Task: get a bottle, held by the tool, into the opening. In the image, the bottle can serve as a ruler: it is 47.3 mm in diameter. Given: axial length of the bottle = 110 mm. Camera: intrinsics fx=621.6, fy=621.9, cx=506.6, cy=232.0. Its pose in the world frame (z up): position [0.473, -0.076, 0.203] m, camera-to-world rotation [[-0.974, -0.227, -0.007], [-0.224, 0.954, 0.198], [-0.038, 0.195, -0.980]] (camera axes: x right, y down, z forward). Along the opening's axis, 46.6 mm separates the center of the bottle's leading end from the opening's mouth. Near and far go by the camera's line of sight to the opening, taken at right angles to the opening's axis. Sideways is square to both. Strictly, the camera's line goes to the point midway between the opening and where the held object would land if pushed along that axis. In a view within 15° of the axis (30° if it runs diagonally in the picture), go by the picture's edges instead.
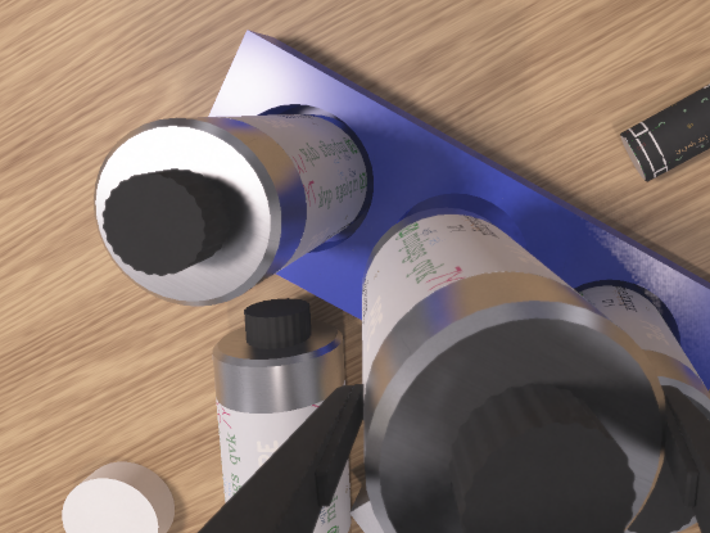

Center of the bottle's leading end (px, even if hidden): (443, 285)
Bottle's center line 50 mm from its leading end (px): (472, 344)
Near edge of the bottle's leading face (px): (472, 219)
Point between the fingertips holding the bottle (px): (507, 397)
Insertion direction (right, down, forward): [0.04, -0.19, 0.98]
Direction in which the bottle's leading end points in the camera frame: [-0.23, -0.18, 0.96]
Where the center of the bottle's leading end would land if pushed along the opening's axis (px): (460, 250)
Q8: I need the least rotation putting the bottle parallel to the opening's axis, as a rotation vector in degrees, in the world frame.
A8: [-4, 15, 0]
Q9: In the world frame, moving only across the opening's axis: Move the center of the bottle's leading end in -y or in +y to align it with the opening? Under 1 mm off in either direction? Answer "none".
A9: +y
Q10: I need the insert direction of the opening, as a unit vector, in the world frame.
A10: [0.00, 0.00, -1.00]
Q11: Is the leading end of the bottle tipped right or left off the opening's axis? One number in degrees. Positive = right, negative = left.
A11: -14
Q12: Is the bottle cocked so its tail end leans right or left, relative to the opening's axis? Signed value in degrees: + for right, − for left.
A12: 14
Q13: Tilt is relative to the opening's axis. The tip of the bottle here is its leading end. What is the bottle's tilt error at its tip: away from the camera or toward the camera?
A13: The tip is off by 7° away from the camera.
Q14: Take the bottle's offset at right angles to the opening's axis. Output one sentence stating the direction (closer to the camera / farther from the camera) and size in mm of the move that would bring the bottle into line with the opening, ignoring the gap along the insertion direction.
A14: Move it 6 mm farther from the camera.
